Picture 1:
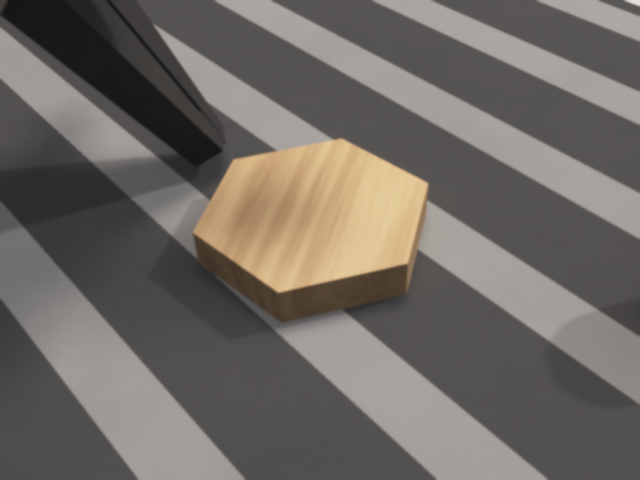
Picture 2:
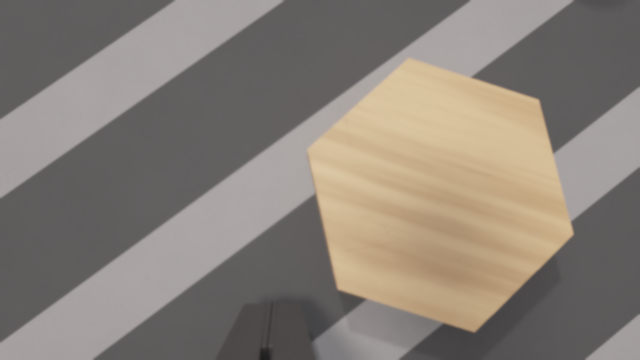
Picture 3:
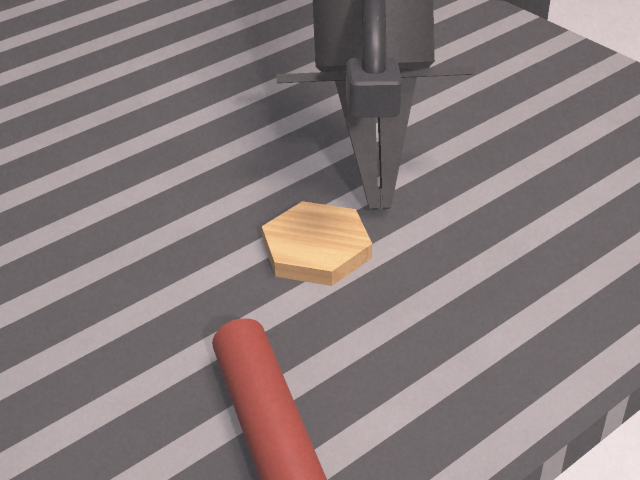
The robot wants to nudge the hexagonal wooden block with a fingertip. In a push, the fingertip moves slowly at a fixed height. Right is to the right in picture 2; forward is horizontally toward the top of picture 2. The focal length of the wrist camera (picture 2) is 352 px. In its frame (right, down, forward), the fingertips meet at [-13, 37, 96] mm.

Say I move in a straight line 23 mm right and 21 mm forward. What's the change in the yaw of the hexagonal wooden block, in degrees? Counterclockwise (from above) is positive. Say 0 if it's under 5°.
0

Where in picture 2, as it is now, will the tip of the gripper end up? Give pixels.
[358, 239]
